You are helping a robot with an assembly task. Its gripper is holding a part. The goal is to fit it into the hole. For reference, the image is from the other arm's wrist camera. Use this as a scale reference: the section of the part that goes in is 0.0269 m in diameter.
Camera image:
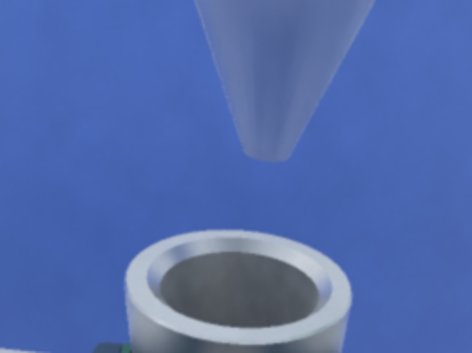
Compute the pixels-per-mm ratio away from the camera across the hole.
2.8

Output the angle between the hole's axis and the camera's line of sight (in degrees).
62

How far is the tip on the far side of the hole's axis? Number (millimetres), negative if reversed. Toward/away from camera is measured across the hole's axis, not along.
0

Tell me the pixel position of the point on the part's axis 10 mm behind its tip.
[273, 76]

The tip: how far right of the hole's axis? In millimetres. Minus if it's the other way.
3

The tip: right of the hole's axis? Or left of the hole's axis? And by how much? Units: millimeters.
3 mm right

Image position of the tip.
[266, 153]

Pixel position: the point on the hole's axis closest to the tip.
[247, 151]

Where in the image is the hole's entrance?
[241, 277]

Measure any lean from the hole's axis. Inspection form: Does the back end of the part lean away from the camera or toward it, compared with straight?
The back end leans 2° toward the camera.

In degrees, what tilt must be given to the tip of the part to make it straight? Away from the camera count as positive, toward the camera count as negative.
-2°

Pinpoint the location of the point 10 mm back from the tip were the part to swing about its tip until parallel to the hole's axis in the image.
[271, 75]

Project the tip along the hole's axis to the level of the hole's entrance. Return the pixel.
[257, 278]
